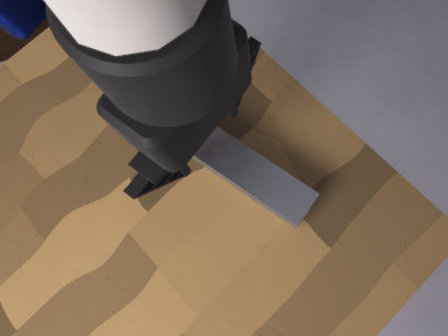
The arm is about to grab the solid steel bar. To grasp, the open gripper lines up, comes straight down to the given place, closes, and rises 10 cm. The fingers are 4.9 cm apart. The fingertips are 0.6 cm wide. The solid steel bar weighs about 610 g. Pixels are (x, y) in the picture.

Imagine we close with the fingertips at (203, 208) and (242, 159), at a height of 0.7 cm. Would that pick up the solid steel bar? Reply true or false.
false
